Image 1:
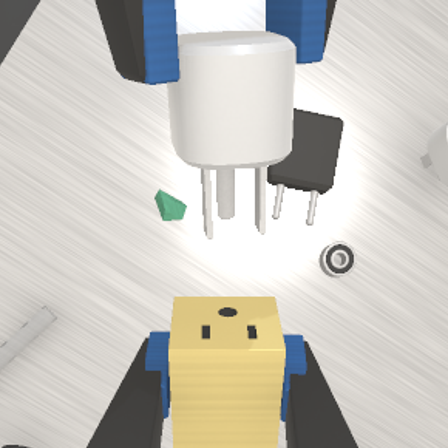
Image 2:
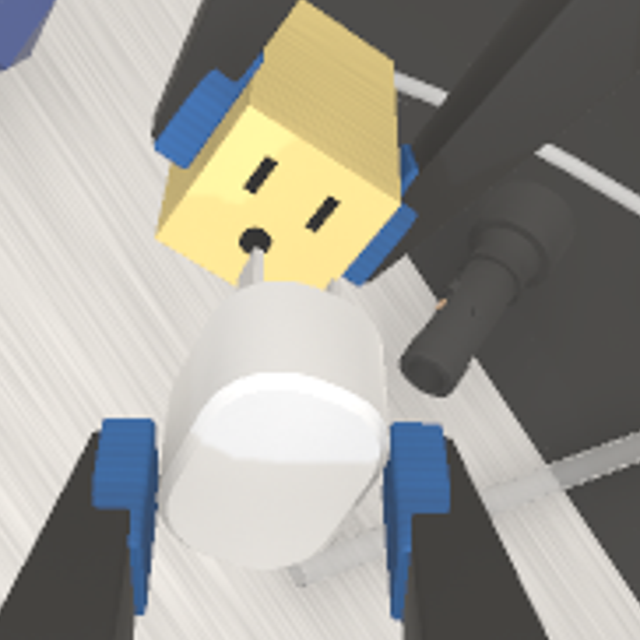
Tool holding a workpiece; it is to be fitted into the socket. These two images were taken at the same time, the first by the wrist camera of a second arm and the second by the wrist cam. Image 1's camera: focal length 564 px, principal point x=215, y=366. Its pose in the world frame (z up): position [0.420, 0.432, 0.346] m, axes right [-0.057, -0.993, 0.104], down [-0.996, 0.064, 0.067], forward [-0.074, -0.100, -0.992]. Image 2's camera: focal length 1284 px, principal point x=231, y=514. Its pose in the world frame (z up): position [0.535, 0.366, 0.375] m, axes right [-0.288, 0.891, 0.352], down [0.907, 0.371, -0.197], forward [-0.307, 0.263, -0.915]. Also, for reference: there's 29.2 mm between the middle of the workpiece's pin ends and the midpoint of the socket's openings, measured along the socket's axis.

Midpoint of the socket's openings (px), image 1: x=228, y=322
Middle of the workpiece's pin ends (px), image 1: x=230, y=225
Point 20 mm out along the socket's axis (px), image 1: x=229, y=256
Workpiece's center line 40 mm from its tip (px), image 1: x=226, y=41
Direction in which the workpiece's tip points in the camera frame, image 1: [0.03, 0.82, 0.57]
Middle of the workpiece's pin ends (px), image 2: x=273, y=305
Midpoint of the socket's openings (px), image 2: x=274, y=217
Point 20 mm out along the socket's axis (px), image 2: x=269, y=281
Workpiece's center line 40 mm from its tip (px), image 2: x=270, y=481
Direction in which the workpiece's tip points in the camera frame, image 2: [0.03, -0.69, 0.72]
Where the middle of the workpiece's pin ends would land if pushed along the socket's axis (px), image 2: x=281, y=208
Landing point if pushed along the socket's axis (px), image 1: x=228, y=326
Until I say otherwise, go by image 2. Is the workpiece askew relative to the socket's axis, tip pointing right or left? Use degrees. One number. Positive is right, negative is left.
-2
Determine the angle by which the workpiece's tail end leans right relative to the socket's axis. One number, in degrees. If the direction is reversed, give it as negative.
2
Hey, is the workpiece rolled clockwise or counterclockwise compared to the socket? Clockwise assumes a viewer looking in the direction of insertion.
Counterclockwise
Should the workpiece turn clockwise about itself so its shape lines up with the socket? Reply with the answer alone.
Yes
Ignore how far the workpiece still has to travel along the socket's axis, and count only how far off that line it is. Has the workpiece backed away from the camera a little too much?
No
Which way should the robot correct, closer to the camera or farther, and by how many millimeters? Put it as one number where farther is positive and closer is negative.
+1.7 mm
